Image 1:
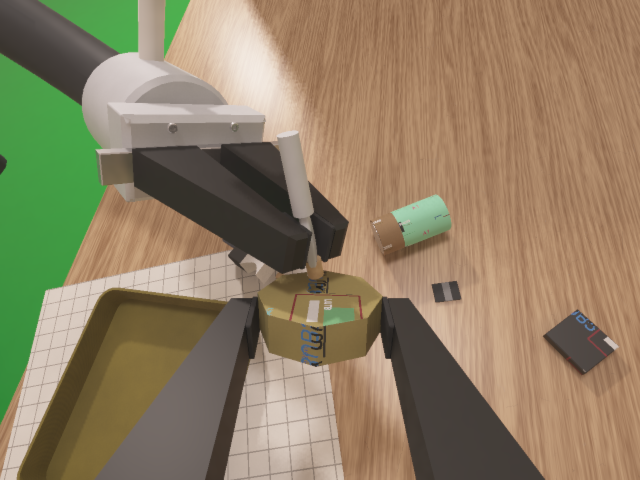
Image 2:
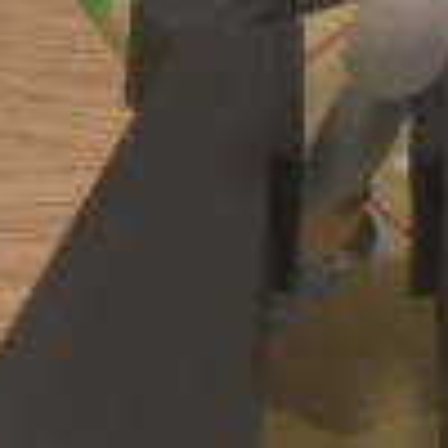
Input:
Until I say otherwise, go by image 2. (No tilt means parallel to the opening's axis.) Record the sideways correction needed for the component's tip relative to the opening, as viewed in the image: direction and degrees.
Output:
Right, 13.2°

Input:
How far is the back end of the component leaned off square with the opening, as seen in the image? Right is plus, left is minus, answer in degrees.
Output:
13.2°

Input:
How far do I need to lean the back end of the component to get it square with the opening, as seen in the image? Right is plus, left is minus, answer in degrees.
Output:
-13.2°

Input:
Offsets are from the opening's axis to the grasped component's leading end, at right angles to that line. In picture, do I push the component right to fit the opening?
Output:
Yes

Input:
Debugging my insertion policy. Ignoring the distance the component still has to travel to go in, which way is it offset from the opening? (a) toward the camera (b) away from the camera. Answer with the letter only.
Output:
a

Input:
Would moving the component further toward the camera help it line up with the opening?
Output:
No
